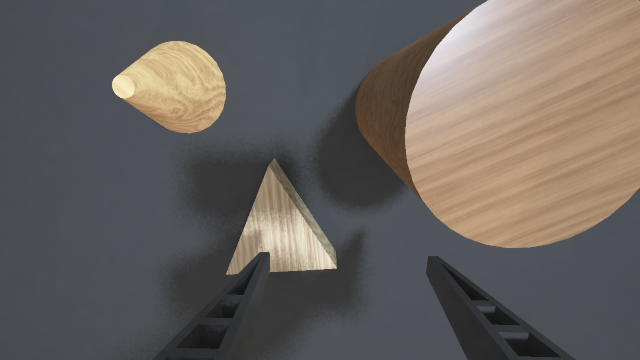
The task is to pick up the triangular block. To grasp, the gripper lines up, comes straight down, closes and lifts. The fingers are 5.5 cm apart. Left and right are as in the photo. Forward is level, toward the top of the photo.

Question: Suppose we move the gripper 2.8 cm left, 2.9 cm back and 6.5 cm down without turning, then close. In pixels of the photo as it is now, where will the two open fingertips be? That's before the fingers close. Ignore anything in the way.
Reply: [243, 245] and [338, 247]

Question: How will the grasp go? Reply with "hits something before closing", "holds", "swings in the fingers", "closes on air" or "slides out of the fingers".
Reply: hits something before closing

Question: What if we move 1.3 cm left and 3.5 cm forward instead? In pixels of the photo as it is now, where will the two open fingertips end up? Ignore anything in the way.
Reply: [225, 164] and [396, 168]

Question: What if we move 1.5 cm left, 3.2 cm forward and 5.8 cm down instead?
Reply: [255, 143] and [364, 145]

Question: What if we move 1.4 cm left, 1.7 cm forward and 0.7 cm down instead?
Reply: [232, 207] and [385, 210]
